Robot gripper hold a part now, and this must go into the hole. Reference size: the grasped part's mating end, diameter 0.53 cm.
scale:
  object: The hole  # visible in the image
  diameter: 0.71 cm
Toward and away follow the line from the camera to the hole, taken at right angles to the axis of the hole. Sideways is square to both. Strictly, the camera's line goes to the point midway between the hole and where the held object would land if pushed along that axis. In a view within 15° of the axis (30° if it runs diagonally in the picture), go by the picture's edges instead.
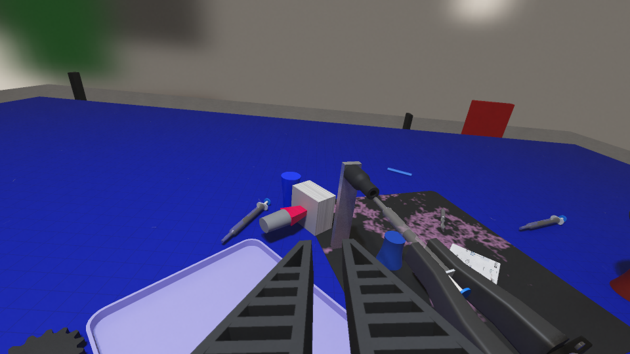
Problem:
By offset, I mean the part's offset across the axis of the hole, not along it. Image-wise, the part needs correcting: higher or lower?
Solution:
Higher
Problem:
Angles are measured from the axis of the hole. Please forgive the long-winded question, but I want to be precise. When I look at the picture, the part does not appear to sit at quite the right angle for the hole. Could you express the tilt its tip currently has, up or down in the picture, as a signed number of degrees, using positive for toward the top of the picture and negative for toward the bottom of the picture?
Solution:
+1.8°
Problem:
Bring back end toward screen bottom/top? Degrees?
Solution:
Toward screen top, 1.8°
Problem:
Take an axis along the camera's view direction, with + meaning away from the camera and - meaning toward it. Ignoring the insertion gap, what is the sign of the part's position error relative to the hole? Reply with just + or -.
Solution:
+
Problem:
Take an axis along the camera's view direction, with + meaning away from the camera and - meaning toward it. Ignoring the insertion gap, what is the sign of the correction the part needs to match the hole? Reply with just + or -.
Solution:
-
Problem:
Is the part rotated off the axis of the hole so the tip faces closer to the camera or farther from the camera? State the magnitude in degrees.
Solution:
closer, 6.8°
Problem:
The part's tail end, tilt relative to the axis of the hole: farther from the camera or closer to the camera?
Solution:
farther
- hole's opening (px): (373, 193)
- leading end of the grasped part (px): (375, 198)
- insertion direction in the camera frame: [-0.31, -0.43, 0.85]
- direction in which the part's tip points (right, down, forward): [-0.36, -0.52, 0.78]
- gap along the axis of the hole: 3.3 mm
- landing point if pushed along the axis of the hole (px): (373, 197)
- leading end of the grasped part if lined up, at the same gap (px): (374, 195)
